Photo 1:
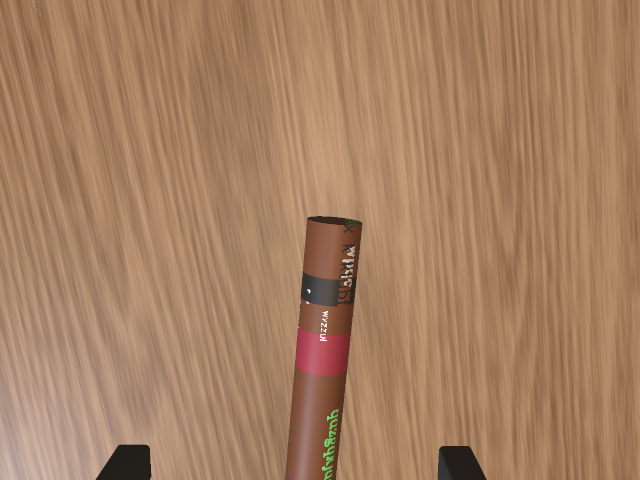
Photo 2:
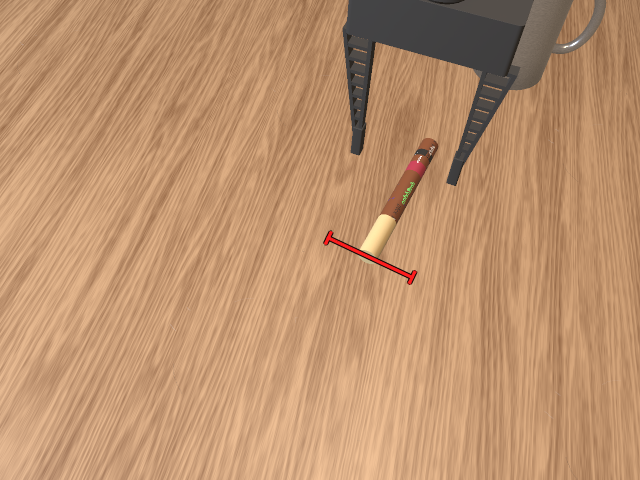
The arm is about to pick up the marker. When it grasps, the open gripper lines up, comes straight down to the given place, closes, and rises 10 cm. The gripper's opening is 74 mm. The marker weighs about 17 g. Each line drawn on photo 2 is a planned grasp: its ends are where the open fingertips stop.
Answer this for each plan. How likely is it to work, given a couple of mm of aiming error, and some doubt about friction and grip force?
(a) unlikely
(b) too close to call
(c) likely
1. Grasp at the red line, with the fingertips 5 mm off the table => c
